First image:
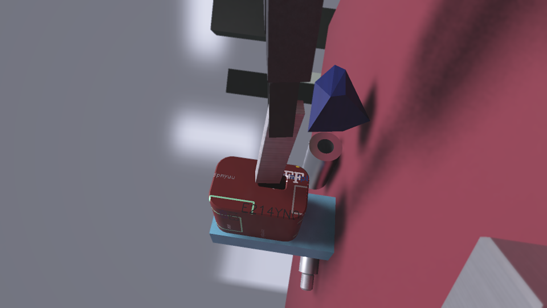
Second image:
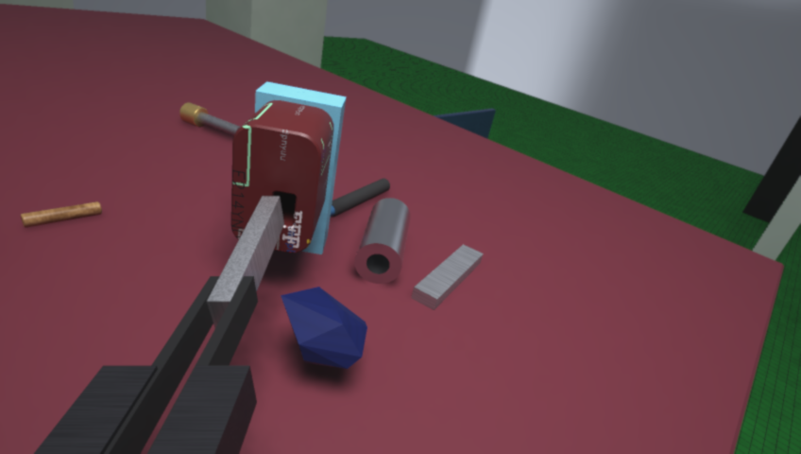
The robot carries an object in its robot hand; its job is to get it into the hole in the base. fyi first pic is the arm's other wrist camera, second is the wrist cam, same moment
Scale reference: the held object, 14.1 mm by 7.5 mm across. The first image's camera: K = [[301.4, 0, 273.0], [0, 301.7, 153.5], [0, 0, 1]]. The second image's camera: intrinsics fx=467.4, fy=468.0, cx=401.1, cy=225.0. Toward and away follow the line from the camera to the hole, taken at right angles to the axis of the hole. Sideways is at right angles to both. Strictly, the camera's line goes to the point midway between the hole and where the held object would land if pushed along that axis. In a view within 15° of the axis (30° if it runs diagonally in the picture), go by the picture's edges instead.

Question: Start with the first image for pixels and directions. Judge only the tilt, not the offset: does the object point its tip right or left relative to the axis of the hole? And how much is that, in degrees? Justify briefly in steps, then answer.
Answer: Tip at (267, 177)
30 mm back along its center line: (275, 149)
If it were straight, that would be at (269, 148)
The difference has a component of 6.1 px right
At about 2.01 px/mm, that's 6.1 / 2.01 = 3.0 mm
Its tail end leans asin(3.0 / 30) = 6° that way, so its tip points left
So: Left, 6 degrees
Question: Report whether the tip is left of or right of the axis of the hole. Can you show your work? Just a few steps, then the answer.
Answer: Tip at (267, 177), hole at (272, 180)
Gap along the axis ≈ 7.7 mm
Pushed straight in, it lands at (267, 183)
Its miss has a component of 5.5 px left
Scale that way ≈ 1.66 px/mm
Offset = 5.5 / 1.66 = 3.3 mm
So: Left
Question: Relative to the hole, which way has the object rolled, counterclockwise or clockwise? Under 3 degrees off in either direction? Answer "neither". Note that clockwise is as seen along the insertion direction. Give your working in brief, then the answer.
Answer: Across its tip, its midline runs from (255, 177) to (279, 177)
Matched to the hole, that would run from (255, 175) to (279, 179)
So it's rolled about 11° counterclockwise
So: Counterclockwise
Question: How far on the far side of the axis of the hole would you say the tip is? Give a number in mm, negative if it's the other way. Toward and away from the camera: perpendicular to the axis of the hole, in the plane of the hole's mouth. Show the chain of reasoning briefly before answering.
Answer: The first image: tip at (267, 177), hole at (272, 180)
The second image: tip at (273, 210), hole at (283, 209)
Let g be the gap along the axis, d the offset away from the first image's camera, and s the offset to the right in the first image
s ≈ -3.3 mm
In the first image it looks 1.5 mm out along the axis: 0.47 g + 0.88 d + 0.02 s = 1.5
In the second image it looks 2.1 mm out along the axis: 0.5 g - 0.34 d + 0.8 s = 2.1
Solving: g = 7.8 mm, d = -2.4 mm
So: -2.4
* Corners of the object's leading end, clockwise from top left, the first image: (255, 171), (279, 172), (279, 183), (255, 183)
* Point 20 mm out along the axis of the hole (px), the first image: (274, 163)
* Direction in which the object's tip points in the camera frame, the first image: [-0.15, 0.53, 0.83]
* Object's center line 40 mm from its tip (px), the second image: (244, 271)
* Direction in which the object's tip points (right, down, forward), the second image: [0.02, -0.56, 0.83]
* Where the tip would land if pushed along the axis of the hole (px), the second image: (277, 202)
